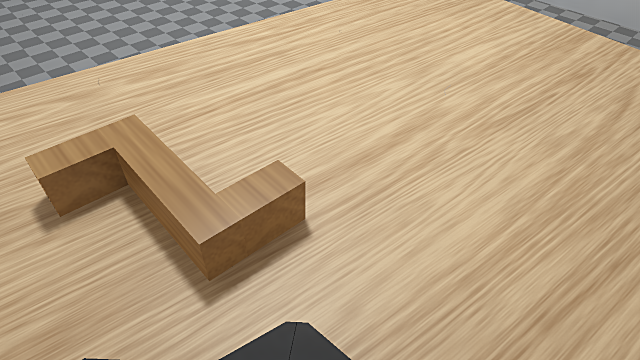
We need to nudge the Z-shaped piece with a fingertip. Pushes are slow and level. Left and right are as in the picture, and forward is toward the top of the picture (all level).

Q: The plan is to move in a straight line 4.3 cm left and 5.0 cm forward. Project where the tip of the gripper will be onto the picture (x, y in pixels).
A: (211, 230)

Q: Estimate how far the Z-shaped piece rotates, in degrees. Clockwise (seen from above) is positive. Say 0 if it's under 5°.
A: 0
